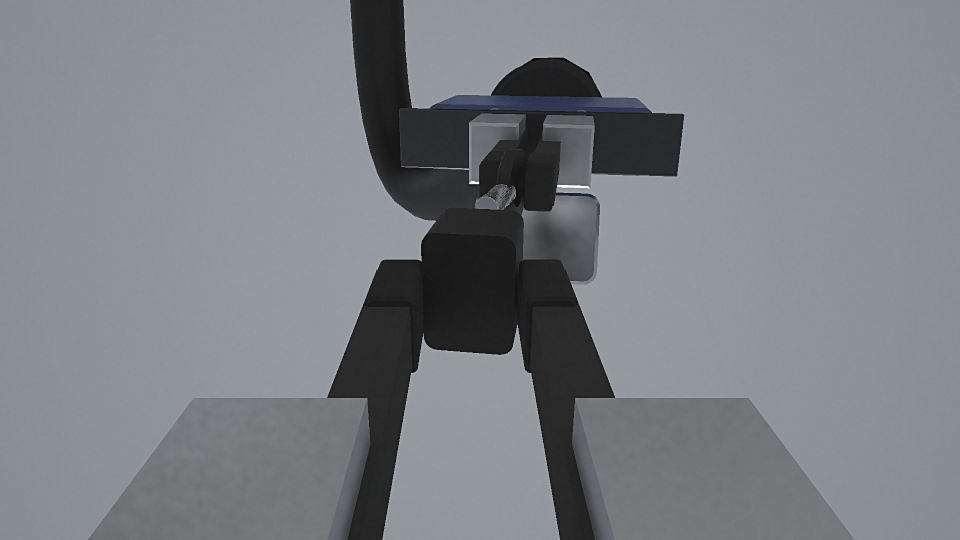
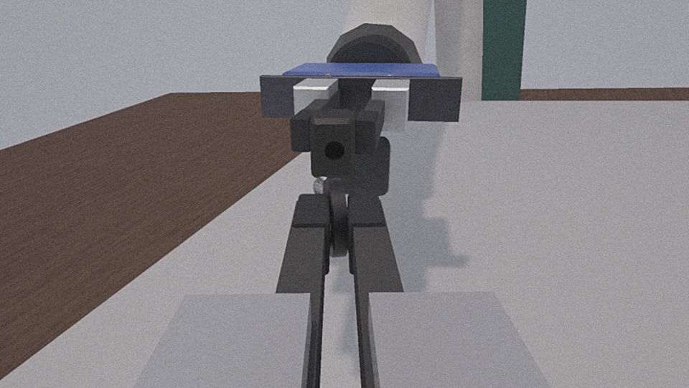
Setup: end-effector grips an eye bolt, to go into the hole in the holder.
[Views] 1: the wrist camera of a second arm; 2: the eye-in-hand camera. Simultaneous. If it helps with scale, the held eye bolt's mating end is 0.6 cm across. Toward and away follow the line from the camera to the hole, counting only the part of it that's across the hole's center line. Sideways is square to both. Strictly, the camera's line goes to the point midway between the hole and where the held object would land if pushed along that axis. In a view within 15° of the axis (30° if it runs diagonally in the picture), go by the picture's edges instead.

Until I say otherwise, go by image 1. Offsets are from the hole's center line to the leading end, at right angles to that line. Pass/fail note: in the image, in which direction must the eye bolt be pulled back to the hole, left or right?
Right
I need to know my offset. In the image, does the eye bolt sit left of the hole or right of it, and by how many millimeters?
Left of it, 4.4 mm
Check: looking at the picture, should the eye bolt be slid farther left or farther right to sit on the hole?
Farther right
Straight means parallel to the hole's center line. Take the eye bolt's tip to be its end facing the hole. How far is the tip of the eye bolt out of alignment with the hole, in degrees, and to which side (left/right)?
9 degrees, left
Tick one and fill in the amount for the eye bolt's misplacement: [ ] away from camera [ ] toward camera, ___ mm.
Toward camera, 1.2 mm
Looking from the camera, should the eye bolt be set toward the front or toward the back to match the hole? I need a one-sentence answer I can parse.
It should be set toward the back.
